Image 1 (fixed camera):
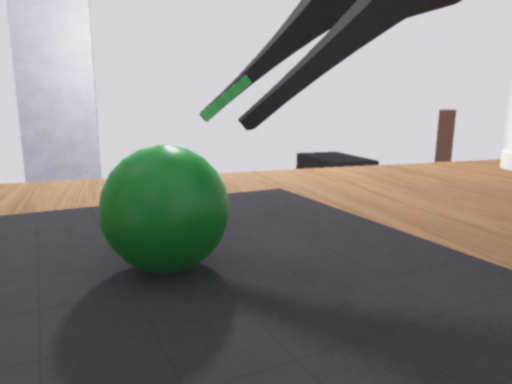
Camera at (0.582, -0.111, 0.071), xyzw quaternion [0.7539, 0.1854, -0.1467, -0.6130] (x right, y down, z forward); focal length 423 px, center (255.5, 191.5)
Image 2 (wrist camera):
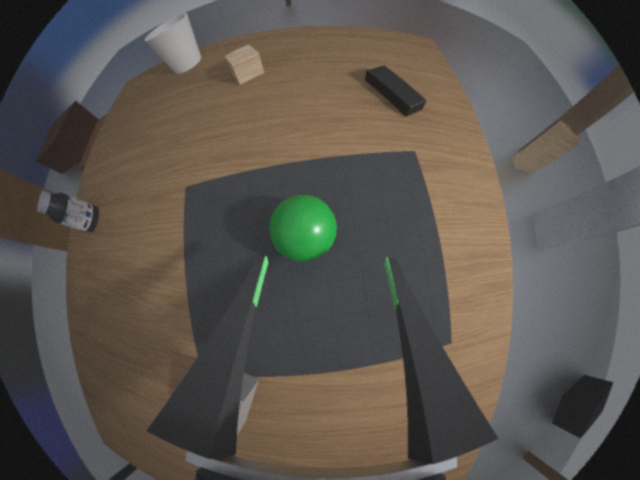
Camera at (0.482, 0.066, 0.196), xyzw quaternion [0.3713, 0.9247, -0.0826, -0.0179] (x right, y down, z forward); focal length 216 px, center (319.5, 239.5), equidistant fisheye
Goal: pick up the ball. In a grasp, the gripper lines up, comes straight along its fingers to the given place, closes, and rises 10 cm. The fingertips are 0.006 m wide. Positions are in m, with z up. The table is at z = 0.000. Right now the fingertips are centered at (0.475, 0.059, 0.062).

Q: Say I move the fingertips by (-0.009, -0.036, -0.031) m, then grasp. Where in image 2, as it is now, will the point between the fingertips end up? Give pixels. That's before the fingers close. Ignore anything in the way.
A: (302, 222)

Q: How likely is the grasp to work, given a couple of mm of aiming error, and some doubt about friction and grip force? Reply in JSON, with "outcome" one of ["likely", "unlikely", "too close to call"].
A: {"outcome": "likely"}

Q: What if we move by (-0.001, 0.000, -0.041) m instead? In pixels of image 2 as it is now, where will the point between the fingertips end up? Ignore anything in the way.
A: (327, 262)

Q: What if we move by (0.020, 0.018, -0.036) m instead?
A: (323, 297)

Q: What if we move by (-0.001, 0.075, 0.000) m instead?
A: (406, 340)

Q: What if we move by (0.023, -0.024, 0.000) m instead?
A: (274, 258)
